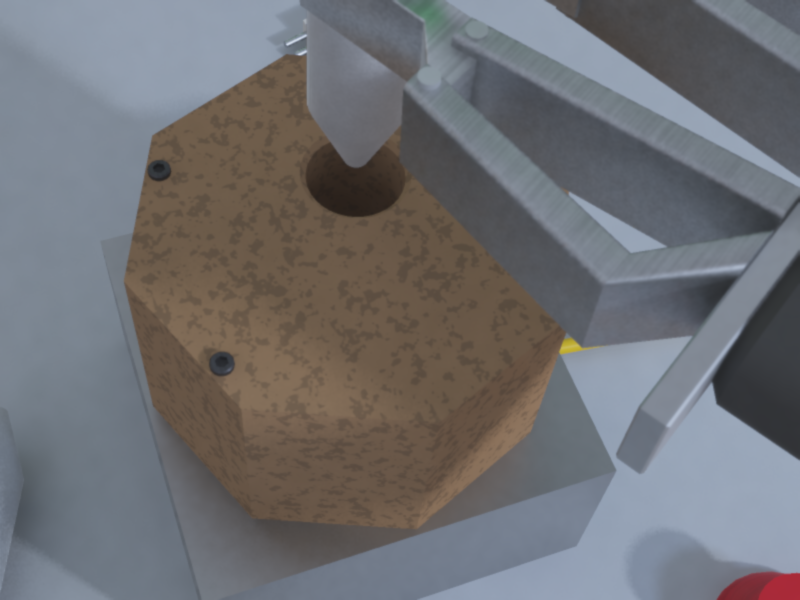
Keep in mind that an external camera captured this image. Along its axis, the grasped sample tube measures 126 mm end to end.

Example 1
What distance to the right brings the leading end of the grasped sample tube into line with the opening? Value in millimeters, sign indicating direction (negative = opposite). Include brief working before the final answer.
Tip at (355, 157), opening at (355, 172)
Gap along the axis ≈ 7.3 mm
Pushed straight in, it lands at (355, 174)
Its miss has a component of 0.7 px to the left
Scale that way ≈ 3.55 px/mm
Offset = 0.7 / 3.55 = 0.2 mm
So: 0.2

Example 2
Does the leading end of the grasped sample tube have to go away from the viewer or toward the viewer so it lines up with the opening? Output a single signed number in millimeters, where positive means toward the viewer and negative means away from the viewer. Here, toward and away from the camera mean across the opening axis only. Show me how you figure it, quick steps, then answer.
Tip at (355, 157), opening at (355, 172)
Gap along the axis ≈ 7.3 mm
Pushed straight in, it lands at (355, 174)
Its miss has a component of 1.3 px toward the viewer
Scale that way ≈ 2.82 px/mm
Offset = 1.3 / 2.82 = 0.5 mm
So: -0.5

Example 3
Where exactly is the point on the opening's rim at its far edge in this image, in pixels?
(357, 133)

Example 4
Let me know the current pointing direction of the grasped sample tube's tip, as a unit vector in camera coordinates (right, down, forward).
[-0.06, 0.53, 0.85]

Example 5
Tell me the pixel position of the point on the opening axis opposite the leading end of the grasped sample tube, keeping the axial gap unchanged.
(356, 156)
